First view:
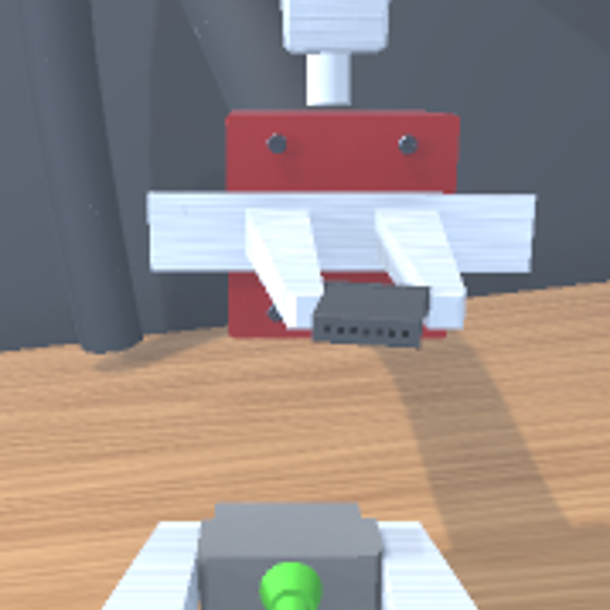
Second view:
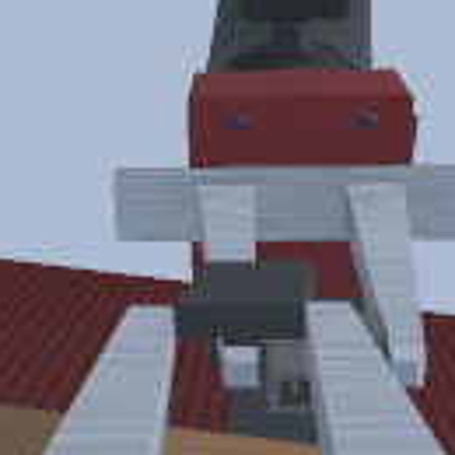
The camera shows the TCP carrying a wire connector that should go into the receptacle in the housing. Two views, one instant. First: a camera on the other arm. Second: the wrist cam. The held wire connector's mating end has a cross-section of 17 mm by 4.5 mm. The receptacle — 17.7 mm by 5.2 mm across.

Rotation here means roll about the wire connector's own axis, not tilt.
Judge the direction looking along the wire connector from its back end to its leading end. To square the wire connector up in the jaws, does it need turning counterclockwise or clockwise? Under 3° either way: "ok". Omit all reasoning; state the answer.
ok
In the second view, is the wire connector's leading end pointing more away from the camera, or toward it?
Away
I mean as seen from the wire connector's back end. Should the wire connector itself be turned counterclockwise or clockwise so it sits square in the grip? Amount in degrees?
Clockwise, 1°
